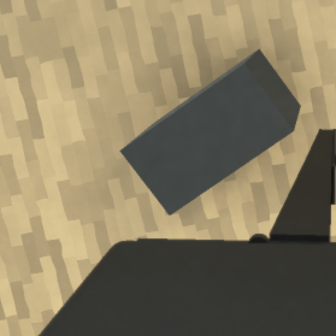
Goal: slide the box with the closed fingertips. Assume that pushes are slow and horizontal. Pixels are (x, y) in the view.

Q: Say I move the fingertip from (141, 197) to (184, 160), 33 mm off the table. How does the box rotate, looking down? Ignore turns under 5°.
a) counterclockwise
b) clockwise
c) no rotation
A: c
